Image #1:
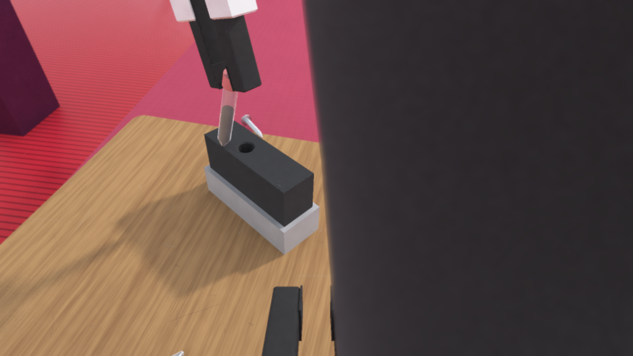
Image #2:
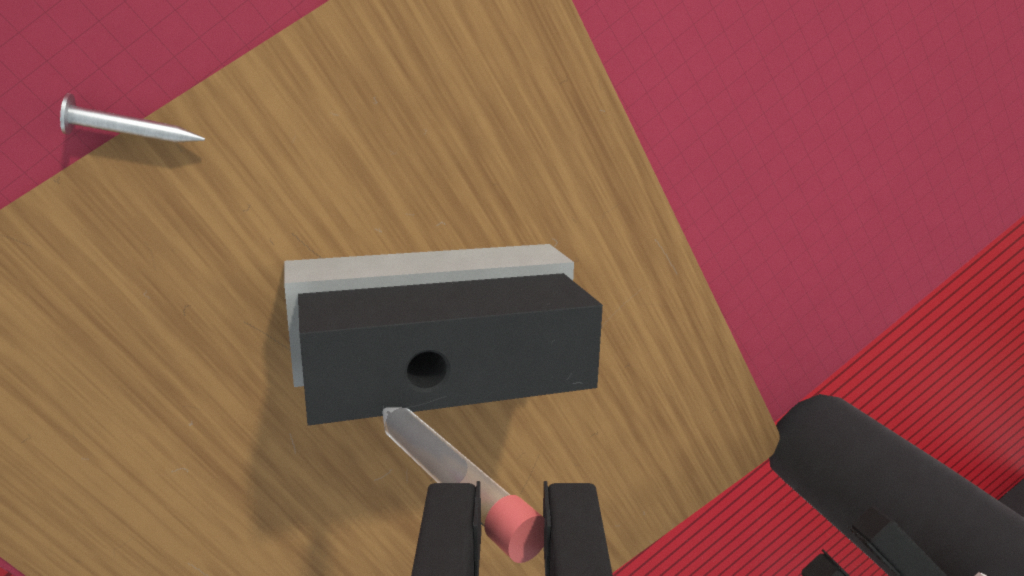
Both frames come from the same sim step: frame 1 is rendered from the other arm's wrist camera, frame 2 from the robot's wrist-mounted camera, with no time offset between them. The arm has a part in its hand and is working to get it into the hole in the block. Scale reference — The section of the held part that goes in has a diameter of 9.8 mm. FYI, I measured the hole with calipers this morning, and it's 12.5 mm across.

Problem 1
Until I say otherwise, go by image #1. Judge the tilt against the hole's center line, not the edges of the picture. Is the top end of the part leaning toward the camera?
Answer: Yes
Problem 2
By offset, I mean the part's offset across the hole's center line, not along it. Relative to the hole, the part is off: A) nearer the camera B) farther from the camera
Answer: B
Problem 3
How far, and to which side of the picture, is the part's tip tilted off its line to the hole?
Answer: 10.5° to the left
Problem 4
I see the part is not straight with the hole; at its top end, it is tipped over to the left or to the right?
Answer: It is tipped to the right.
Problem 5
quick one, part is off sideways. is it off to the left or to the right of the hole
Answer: to the left
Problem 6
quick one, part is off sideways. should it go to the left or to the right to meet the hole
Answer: to the right
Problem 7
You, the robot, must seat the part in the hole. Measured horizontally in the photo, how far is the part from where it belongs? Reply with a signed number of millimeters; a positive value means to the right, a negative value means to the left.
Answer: -17.0 mm
